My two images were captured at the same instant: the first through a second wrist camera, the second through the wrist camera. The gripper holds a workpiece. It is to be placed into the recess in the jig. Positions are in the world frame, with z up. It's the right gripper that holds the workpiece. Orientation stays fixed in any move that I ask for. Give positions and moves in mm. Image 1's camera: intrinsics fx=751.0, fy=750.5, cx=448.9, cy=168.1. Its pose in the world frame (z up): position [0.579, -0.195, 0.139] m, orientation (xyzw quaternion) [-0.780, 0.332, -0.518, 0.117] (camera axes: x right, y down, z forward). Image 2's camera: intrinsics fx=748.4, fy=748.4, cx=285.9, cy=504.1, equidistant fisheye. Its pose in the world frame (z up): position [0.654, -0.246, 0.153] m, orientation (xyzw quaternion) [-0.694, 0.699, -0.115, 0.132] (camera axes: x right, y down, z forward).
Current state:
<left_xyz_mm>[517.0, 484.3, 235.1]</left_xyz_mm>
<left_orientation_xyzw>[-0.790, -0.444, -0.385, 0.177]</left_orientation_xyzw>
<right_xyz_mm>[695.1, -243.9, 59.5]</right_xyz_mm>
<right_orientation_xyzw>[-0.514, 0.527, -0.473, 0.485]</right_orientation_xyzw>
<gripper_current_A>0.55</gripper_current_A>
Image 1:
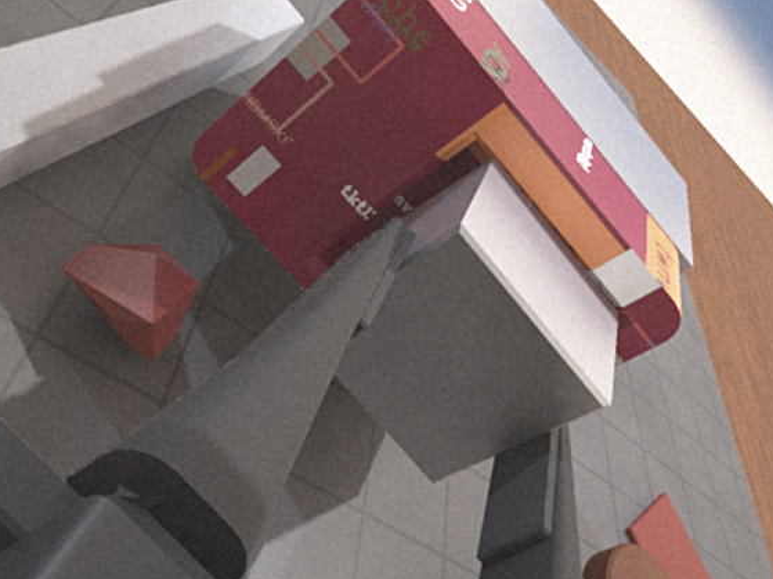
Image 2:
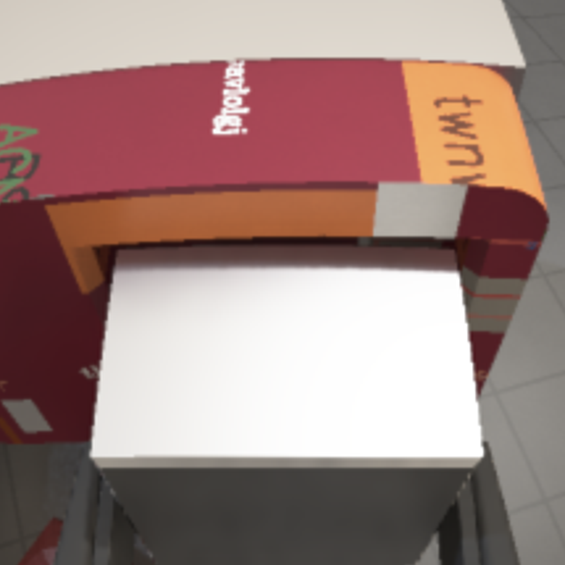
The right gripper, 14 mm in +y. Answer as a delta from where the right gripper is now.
[0.0, 14.0, 0.0]
